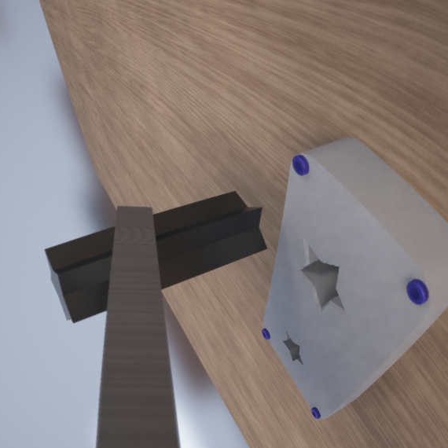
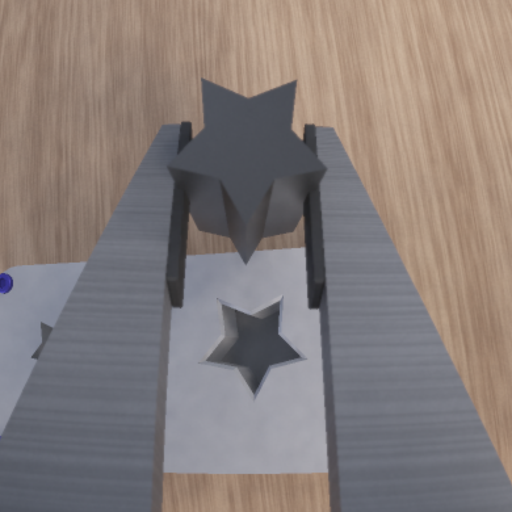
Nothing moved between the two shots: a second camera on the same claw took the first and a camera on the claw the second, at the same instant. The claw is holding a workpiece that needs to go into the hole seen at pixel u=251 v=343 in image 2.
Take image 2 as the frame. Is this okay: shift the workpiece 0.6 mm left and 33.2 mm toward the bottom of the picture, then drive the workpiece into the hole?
No. Tilt the workpiece's rear end 13.0° left and 3.7° toward the top of the picture, pivoting on its leading end. Twist it 2.8° counterclockwise, as seen from its rear end. Then make that move, and push it straight in.
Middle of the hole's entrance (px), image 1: x=320, y=281
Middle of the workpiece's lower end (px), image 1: x=246, y=224
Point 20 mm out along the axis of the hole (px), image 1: x=273, y=305
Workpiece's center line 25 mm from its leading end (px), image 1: x=190, y=243
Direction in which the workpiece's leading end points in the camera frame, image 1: [0.87, -0.33, 0.35]
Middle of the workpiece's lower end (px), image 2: x=246, y=216
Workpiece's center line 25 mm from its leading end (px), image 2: x=246, y=198
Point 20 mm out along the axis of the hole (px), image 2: x=233, y=340
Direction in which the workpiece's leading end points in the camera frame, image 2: [-0.09, 0.17, 0.98]
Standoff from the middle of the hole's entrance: 10.5 mm
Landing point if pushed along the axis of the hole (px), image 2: x=254, y=224
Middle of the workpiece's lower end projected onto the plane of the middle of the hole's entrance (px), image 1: x=269, y=214
